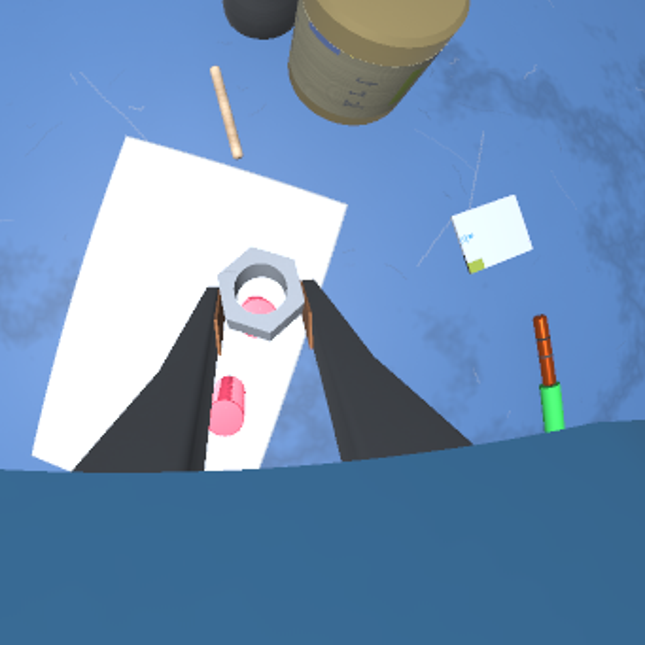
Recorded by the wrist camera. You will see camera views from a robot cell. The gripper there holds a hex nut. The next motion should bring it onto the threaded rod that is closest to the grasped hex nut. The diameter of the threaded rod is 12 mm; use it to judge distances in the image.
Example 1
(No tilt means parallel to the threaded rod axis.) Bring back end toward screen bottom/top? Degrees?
Toward screen bottom, 18°

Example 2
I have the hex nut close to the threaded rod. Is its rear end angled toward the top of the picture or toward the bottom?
Top

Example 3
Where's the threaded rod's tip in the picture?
[257, 318]

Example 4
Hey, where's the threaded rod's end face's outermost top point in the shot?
[257, 298]

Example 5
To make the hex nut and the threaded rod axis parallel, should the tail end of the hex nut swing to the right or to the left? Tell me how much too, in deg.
Right, 3 degrees

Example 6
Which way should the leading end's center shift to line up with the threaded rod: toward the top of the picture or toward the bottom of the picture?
Down

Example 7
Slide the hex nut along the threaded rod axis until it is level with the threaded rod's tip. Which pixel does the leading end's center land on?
[260, 299]

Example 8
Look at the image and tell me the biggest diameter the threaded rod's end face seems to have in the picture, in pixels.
40 px

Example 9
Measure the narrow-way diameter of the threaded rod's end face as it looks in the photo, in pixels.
40 px

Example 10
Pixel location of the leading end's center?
[261, 300]

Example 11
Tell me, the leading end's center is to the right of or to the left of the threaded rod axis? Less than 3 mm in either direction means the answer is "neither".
neither

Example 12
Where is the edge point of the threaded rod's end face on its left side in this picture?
[237, 318]

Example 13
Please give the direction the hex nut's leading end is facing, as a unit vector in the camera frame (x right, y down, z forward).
[0.05, 0.28, 0.96]

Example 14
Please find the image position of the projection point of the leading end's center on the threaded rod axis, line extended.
[258, 321]

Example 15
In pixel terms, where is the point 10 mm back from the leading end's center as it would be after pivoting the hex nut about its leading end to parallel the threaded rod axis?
[262, 301]

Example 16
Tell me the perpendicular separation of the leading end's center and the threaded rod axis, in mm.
5 mm

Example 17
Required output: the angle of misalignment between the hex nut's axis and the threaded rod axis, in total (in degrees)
18 degrees
